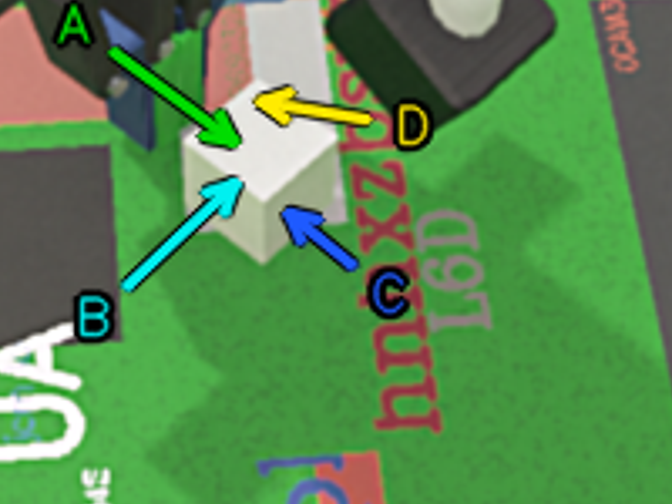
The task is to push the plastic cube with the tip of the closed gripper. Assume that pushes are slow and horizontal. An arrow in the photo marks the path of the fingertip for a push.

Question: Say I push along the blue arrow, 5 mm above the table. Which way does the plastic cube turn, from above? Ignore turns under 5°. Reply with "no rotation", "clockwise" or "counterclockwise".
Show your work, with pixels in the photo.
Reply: The push goes from (351, 265) to (288, 213).
In the photo, it goes mostly left.
The center of mass is at (260, 171). Projected to the push's height, it's at (260, 190).
The push's line passes through the center of mass.
Pushing left, through the center of mass, slides it with almost no turn.
Answer: no rotation
